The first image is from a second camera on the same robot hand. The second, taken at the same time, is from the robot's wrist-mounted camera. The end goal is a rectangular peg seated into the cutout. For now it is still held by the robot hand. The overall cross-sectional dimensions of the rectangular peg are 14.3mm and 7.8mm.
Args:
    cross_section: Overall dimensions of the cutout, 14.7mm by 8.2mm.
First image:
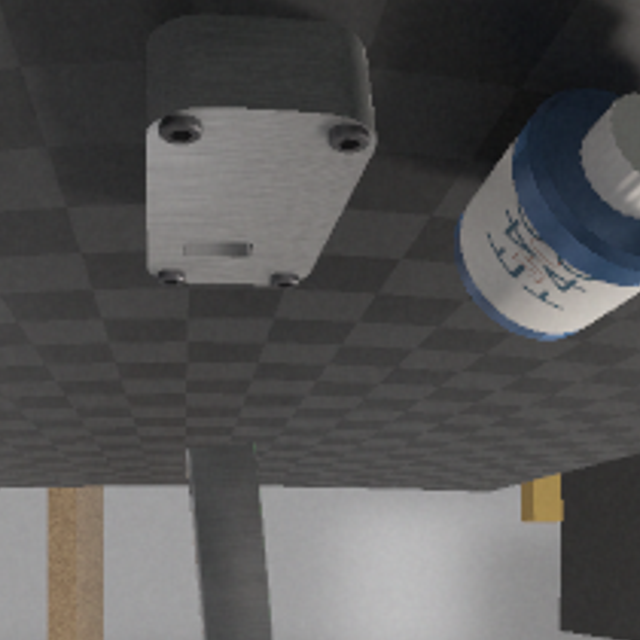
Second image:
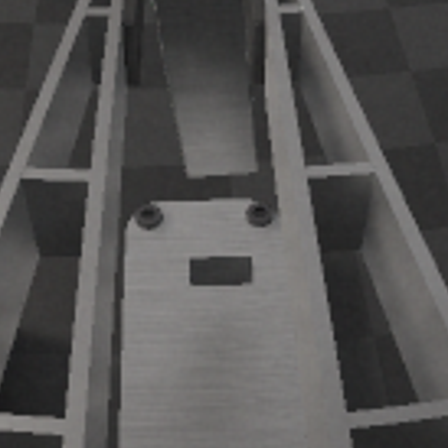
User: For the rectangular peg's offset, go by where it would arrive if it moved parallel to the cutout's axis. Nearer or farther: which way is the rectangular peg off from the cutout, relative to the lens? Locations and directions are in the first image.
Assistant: Farther

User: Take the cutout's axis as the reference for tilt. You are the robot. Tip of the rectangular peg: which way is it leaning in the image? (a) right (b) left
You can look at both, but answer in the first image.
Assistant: b
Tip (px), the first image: (220, 449)
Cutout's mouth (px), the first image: (218, 249)
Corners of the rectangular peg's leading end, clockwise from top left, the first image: (187, 448), (256, 443), (251, 449), (185, 454)
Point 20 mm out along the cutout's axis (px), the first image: (220, 334)
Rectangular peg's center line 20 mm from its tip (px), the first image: (229, 543)
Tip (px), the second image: (222, 159)
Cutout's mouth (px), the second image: (221, 271)
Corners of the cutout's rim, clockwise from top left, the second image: (189, 257), (251, 255), (254, 284), (190, 286)
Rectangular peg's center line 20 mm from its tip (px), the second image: (213, 98)
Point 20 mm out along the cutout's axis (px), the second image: (221, 229)
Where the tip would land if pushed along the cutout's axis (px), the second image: (221, 263)
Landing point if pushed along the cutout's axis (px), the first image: (217, 253)
